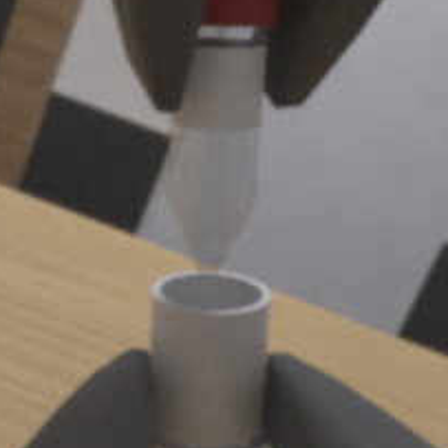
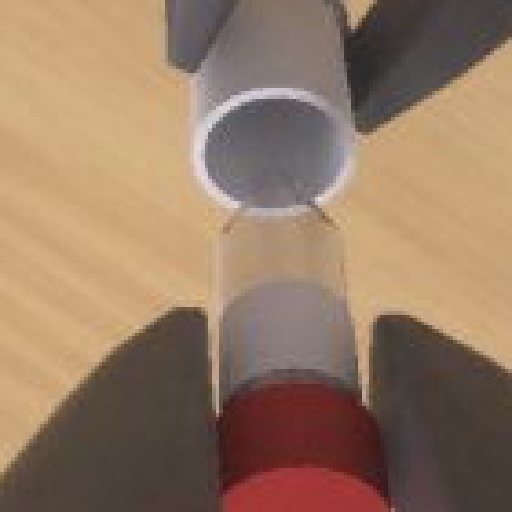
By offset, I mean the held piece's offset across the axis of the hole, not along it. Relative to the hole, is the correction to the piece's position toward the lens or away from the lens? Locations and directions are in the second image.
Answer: Toward the lens
